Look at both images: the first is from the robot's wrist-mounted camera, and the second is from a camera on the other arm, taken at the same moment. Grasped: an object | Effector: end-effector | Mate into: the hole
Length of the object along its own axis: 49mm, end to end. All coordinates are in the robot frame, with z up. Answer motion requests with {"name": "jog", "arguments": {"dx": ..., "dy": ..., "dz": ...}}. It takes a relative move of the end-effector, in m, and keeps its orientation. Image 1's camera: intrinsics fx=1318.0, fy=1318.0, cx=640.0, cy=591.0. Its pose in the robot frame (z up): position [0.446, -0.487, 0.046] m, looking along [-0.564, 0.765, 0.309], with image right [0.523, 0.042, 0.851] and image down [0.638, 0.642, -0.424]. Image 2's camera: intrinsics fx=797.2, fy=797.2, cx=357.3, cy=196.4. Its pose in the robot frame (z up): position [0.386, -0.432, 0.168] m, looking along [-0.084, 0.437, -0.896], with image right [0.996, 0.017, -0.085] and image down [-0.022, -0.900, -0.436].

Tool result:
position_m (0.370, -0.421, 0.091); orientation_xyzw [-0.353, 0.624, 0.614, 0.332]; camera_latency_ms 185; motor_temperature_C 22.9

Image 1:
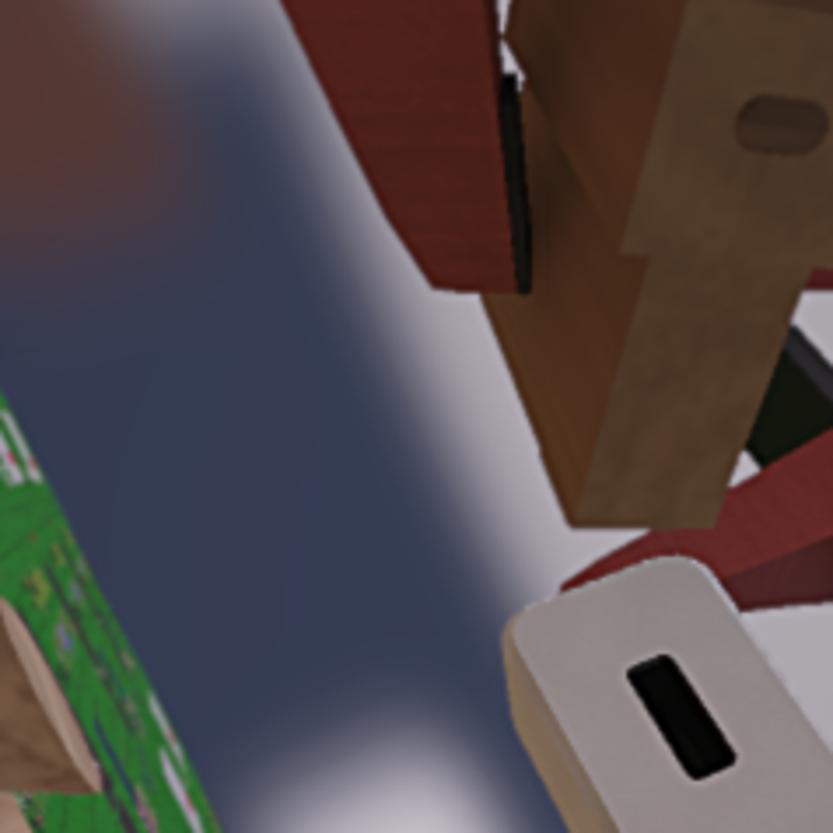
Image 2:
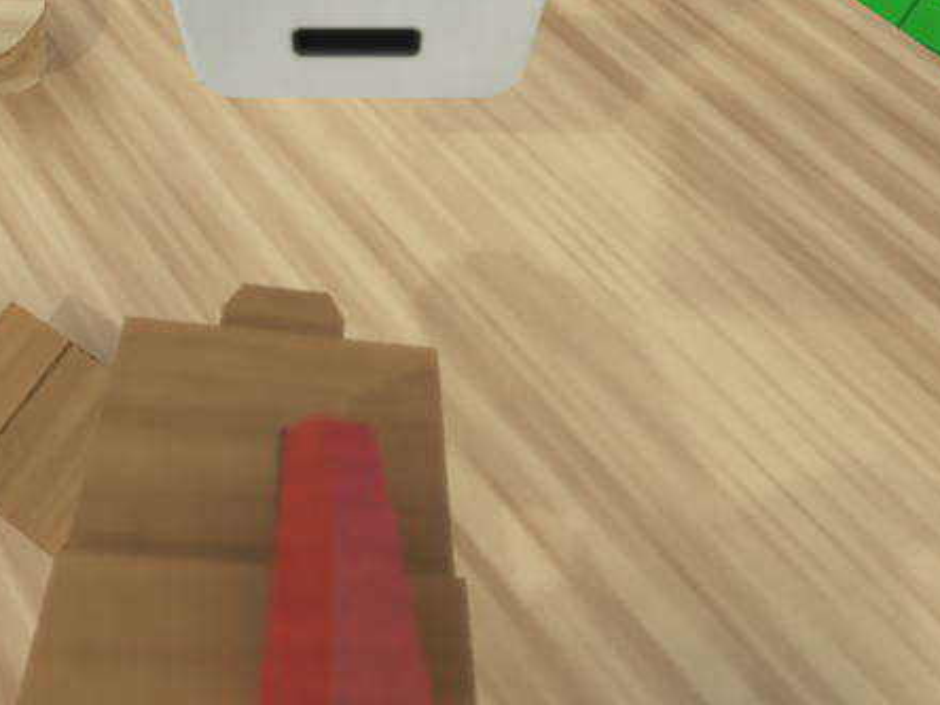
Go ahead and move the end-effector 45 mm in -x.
{"name": "jog", "arguments": {"dx": -0.045, "dy": 0.000, "dz": 0.000}}
